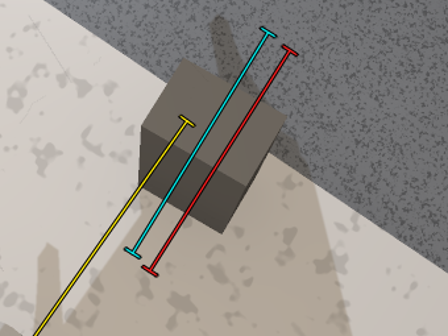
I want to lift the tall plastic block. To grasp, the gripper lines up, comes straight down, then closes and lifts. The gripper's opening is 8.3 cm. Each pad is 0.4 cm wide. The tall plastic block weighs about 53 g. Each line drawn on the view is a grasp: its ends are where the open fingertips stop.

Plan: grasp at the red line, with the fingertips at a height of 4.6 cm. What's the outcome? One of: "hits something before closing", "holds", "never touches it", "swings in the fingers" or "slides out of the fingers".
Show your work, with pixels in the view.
Open fingertips: (149, 270) and (289, 50)
Way in: clear.
The fingers overlap it by 2.7 cm from their tips.
Width at the pads: 2.3 cm
Once gripped, the pads press on it head-on.
Weight: about 53 g
Center of mass: (204, 154), 0.6 cm horizontally from the middle of where it's gripped
The pads can hold that.
Answer: holds
